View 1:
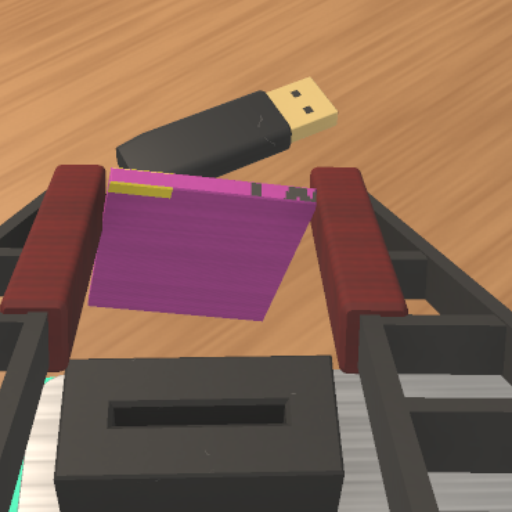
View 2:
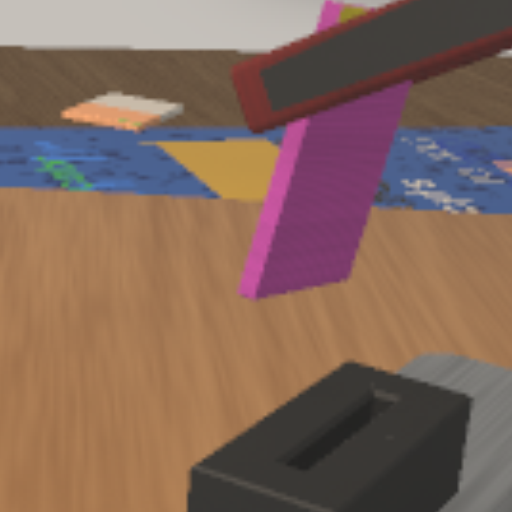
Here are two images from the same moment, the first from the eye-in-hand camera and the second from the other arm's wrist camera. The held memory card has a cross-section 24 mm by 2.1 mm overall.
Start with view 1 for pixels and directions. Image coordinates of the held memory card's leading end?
(176, 307)
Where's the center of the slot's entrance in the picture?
(199, 413)
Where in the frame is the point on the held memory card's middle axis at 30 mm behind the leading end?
(212, 194)
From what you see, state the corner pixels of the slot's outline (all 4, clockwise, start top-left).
(113, 405), (285, 402), (286, 421), (111, 424)
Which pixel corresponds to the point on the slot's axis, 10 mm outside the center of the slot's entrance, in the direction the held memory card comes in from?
(199, 376)
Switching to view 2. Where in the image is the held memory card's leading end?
(295, 287)
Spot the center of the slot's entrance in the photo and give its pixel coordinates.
(342, 427)
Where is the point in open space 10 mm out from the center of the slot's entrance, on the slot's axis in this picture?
(352, 348)
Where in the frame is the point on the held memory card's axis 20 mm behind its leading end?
(348, 118)
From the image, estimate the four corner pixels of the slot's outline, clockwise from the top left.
(282, 460), (375, 391), (395, 397), (305, 467)
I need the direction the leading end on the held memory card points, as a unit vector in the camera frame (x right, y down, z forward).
[-0.28, 0.92, 0.27]
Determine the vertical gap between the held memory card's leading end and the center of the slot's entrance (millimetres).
16.7 mm
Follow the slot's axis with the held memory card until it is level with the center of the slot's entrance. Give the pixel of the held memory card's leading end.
(281, 420)
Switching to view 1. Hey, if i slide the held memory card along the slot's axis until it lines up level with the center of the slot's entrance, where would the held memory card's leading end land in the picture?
(178, 370)
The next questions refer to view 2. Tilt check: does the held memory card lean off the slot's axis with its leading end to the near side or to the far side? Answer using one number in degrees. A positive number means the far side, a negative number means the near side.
-5
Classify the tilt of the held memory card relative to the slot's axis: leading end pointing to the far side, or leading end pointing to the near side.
near side
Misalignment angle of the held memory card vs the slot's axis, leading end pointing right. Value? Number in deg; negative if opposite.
-10
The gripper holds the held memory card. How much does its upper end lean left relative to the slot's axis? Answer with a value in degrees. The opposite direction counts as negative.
-10
